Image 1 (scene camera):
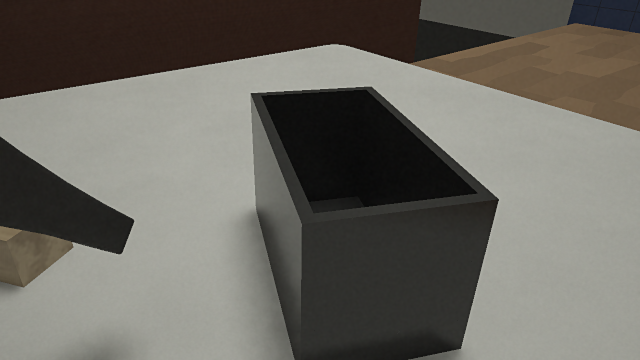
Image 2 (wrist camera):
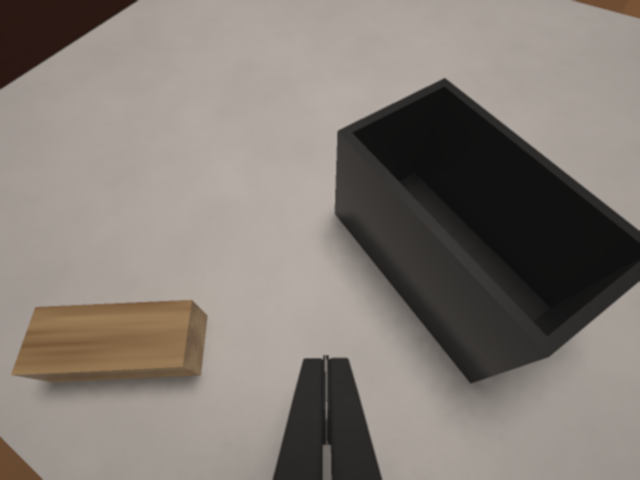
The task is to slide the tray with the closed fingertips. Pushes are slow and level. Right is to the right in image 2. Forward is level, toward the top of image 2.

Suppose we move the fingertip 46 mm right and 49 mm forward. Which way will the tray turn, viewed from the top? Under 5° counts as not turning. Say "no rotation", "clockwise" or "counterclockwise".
no rotation

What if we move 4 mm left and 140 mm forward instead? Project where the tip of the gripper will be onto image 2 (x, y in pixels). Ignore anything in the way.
(314, 79)

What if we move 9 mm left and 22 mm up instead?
(290, 357)
